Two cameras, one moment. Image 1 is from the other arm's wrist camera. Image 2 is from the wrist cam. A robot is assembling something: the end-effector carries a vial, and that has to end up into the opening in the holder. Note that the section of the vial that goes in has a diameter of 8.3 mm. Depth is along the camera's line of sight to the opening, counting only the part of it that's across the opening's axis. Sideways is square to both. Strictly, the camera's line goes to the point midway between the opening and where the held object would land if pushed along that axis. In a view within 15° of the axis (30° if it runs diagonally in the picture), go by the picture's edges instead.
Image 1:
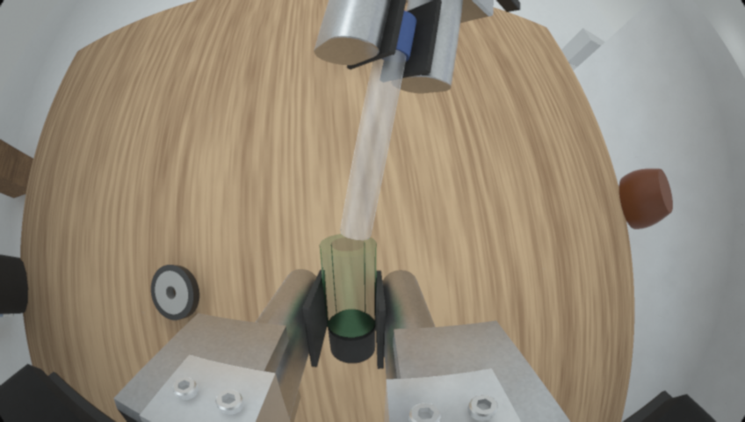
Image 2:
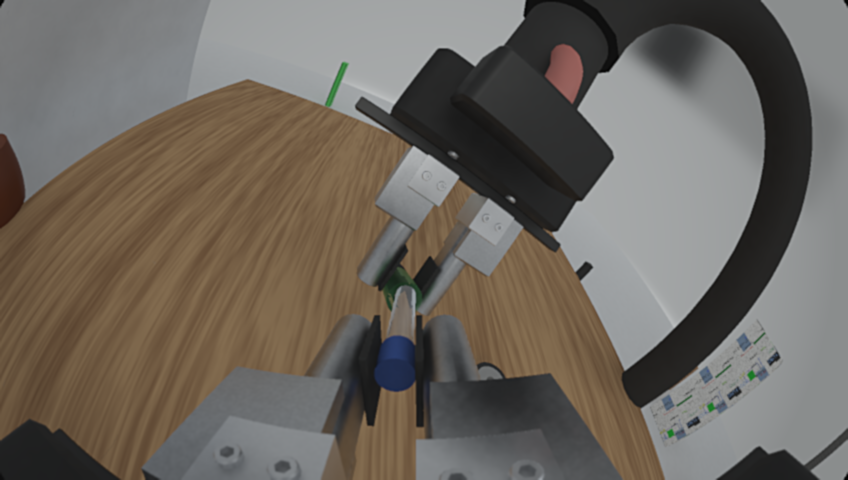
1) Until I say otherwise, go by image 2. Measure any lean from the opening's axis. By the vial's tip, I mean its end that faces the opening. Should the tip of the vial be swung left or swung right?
It should be swung left.
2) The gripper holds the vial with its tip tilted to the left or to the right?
The tip is tilted to the right.
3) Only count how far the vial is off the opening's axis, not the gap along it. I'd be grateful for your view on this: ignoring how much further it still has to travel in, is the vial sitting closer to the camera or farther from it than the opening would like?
closer
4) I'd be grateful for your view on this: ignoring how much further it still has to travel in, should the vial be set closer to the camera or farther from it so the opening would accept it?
farther
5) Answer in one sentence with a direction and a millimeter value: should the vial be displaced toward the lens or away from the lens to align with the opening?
It should be displaced 3.7 mm away from the lens.
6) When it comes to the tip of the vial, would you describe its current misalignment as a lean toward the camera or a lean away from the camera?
Away
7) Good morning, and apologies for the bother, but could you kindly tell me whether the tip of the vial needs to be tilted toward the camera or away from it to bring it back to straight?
Toward
